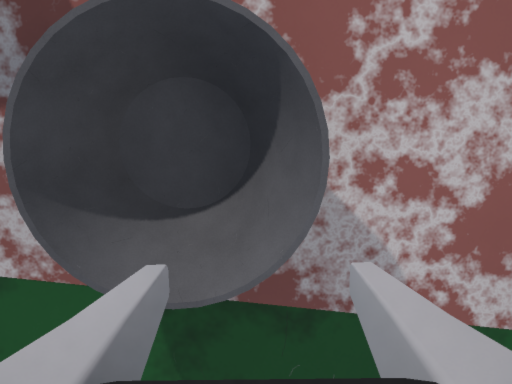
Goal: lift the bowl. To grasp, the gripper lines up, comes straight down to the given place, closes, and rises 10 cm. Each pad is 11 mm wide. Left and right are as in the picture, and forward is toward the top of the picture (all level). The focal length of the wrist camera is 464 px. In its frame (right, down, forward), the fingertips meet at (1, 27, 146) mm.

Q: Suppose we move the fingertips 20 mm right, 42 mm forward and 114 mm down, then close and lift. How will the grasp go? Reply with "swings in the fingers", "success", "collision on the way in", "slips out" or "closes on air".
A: swings in the fingers

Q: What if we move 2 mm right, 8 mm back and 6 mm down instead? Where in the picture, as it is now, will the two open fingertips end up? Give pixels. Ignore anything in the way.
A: (179, 296) and (351, 294)

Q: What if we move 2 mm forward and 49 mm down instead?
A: (190, 228) and (326, 226)
